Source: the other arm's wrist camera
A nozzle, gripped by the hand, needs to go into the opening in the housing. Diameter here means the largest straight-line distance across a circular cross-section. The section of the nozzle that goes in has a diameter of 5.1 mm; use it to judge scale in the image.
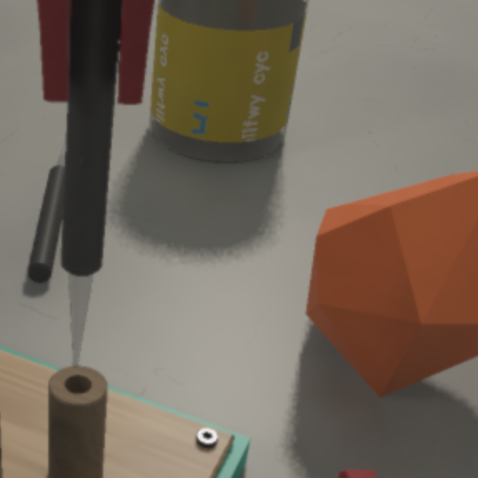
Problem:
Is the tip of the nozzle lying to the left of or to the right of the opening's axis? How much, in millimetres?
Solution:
1 mm left

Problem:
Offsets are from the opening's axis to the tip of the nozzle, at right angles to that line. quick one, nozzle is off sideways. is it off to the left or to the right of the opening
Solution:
to the left

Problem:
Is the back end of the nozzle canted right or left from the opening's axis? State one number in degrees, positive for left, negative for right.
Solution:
-1

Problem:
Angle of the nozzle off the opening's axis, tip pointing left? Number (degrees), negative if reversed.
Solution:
1

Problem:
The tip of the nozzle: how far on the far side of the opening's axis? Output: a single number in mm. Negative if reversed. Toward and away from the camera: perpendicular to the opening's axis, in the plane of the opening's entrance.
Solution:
-4

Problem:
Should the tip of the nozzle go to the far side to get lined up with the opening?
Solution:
Yes

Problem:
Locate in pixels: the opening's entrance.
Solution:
[78, 384]

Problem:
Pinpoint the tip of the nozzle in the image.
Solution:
[75, 366]

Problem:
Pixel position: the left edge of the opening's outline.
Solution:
[64, 384]

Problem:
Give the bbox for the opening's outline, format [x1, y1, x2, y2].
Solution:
[64, 375, 91, 394]

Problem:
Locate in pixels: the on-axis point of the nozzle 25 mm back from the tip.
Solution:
[81, 269]

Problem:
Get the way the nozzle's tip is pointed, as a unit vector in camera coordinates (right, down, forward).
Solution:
[-0.03, 0.81, 0.59]

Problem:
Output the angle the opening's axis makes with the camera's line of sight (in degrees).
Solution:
47

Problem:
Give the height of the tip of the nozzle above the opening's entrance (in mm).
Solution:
9

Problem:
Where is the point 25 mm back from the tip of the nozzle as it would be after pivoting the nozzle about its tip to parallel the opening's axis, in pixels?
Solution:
[77, 269]

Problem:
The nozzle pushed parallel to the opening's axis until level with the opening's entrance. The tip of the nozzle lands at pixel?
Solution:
[74, 396]
